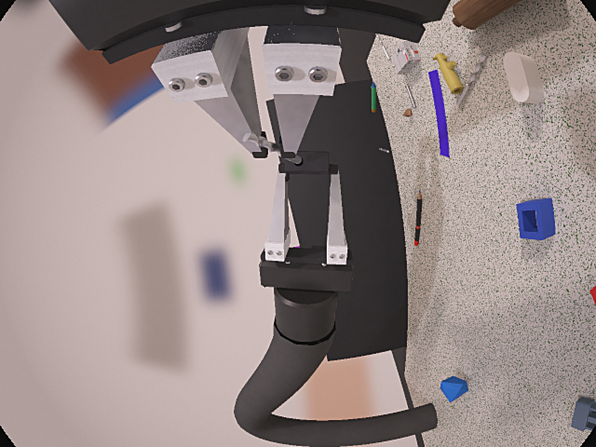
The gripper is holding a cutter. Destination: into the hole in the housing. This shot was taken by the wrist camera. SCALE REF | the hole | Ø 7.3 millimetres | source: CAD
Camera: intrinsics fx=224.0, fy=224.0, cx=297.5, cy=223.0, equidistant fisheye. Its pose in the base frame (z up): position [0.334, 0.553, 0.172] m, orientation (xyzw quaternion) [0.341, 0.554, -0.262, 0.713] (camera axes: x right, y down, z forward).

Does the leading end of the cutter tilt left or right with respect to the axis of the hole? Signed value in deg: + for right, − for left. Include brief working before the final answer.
Leading end at (298,160)
50 mm back along its center line: (270,147)
If it were straight, that would be at (287,147)
The difference has a component of 16.4 px left
At about 1.87 px/mm, that's 16.4 / 1.87 = 8.8 mm
Its tail end leans asin(8.8 / 50) = 10° that way, so its leading end points right
Answer: 10

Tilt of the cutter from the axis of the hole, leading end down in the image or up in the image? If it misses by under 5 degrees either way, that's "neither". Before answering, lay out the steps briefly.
Leading end at (298,160)
50 mm back along its center line: (270,147)
If it were straight, that would be at (287,147)
The difference has a component of 1.3 px up in the image
At about 1.84 px/mm, that's 1.3 / 1.84 = 0.7 mm
Its tail end leans asin(0.7 / 50) = 1° that way, so its leading end points down in the image
Answer: neither

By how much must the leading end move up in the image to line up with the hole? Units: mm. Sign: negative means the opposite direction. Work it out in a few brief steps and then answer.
Leading end at (298,160), hole at (298,161)
Gap along the axis ≈ 6.1 mm
Pushed straight in, it lands at (298,161)
Its miss has a component of 0.4 px up in the image
Scale that way ≈ 1.28 px/mm
Offset = 0.4 / 1.28 = 0.3 mm
Answer: -0.3

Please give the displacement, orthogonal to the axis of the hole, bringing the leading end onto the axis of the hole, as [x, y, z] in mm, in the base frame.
[0.2, 0.1, 0.3]

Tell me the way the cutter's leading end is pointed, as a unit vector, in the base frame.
[0.56, -0.81, -0.15]
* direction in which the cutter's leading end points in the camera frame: [0.29, -0.12, 0.95]
